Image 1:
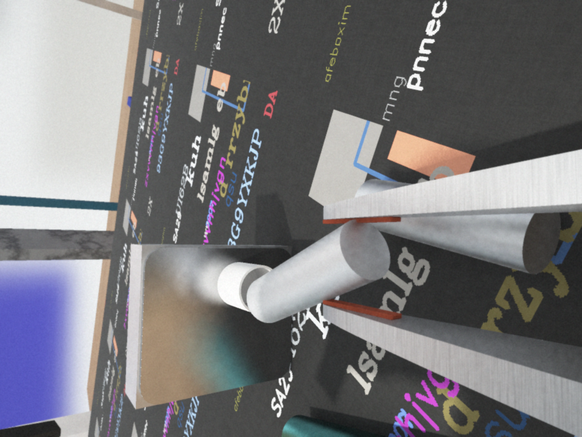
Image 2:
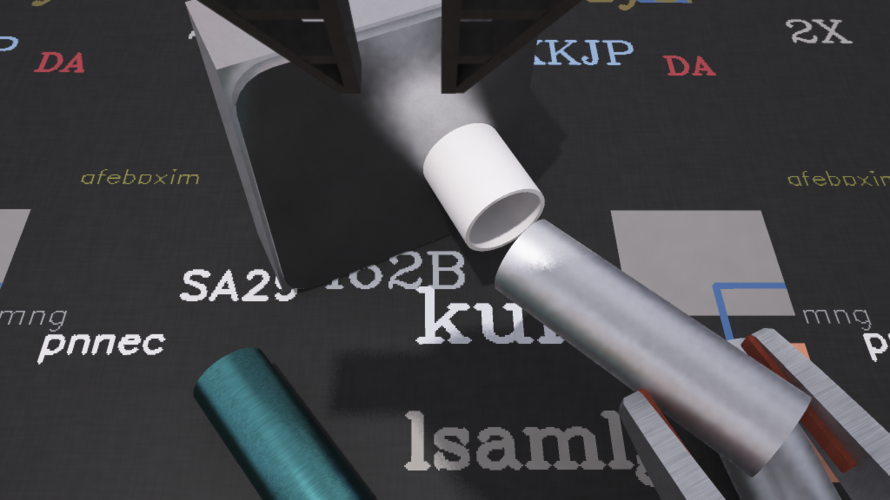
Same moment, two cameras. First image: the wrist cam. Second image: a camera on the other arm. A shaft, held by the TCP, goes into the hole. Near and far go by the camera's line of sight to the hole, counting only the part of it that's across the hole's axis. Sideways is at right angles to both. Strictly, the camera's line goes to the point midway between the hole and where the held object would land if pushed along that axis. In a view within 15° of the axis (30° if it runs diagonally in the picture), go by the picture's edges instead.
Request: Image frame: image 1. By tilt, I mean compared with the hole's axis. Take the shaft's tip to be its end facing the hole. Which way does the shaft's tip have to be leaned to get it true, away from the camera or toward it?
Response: Toward

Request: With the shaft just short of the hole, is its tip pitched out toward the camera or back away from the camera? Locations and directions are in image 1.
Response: Back away from the camera

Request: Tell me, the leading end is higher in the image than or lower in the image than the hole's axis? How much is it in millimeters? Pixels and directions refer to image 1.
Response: 4.7 mm lower

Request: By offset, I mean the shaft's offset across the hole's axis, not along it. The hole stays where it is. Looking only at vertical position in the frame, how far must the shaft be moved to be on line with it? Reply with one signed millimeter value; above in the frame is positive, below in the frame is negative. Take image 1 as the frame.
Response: +4.7 mm

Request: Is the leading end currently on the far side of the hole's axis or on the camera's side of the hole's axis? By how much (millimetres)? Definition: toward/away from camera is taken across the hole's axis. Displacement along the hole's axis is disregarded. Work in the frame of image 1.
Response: 3.0 mm to the camera's side

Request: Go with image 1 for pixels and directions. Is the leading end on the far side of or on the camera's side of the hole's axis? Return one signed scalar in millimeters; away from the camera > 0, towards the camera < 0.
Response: -3.0

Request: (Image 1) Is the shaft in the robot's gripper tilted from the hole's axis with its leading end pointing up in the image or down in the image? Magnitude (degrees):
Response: 20 deg down

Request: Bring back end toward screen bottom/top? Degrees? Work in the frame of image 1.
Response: Toward screen bottom, 20°
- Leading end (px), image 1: (267,299)
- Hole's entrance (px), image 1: (260,289)
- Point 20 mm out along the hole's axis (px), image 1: (278,293)
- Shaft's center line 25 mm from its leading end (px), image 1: (290,287)
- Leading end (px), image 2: (521,255)
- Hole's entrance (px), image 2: (505,221)
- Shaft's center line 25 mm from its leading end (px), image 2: (591,304)
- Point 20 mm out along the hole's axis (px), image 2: (538,269)
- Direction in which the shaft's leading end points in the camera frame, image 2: [-0.74, -0.55, 0.39]
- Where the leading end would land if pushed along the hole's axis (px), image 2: (496,217)
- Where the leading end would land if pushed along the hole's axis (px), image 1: (254,296)

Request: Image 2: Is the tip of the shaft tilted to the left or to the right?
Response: The tip is tilted to the left.

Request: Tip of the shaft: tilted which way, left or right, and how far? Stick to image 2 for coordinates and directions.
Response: 20° to the left
